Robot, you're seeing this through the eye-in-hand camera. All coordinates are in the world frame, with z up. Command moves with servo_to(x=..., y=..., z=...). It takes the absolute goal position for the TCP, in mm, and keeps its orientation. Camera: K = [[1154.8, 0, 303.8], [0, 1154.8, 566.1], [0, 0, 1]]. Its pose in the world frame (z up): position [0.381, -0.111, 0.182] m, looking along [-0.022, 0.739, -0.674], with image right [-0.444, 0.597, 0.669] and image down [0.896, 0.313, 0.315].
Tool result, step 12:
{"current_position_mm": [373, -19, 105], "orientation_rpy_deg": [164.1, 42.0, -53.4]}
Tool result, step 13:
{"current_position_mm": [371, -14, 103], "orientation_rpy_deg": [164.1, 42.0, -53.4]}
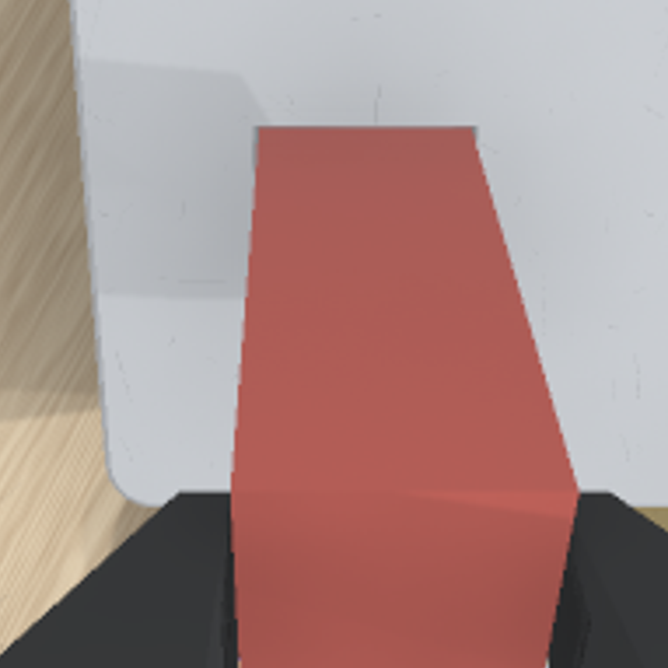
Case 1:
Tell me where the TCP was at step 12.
[373, -19, 105]
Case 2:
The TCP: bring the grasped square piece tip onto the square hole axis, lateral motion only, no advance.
servo_to(x=374, y=-11, z=103)
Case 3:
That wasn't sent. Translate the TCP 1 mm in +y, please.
servo_to(x=371, y=-13, z=103)
